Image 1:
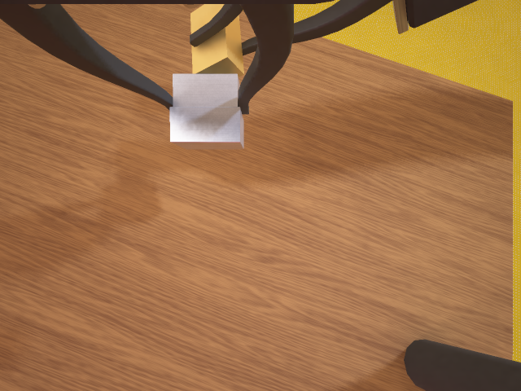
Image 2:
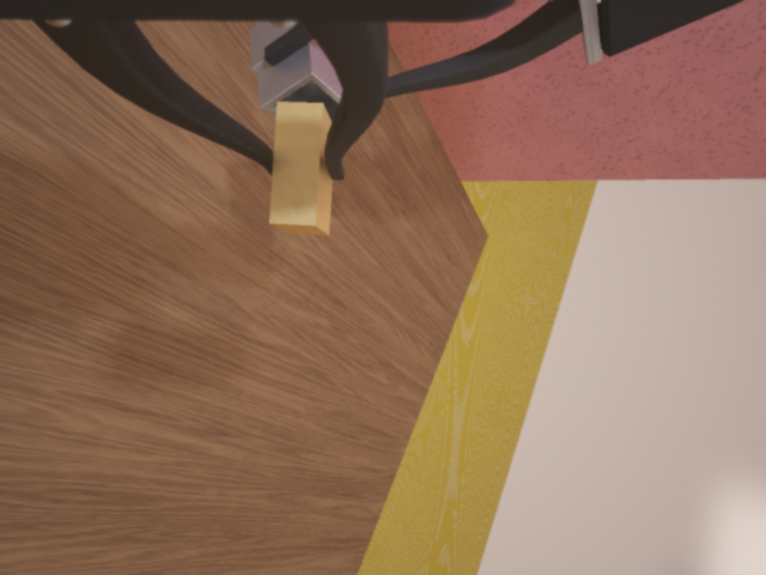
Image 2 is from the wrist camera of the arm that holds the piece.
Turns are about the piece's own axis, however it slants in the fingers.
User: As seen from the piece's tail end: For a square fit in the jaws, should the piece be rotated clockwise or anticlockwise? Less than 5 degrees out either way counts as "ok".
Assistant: ok

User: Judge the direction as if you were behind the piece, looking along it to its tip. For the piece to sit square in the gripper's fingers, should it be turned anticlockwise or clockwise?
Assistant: clockwise
